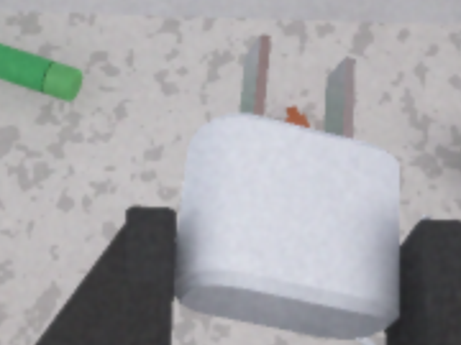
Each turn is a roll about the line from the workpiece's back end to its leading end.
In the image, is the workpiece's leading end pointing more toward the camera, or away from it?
away
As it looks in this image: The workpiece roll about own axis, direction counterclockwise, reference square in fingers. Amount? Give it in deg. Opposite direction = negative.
-15
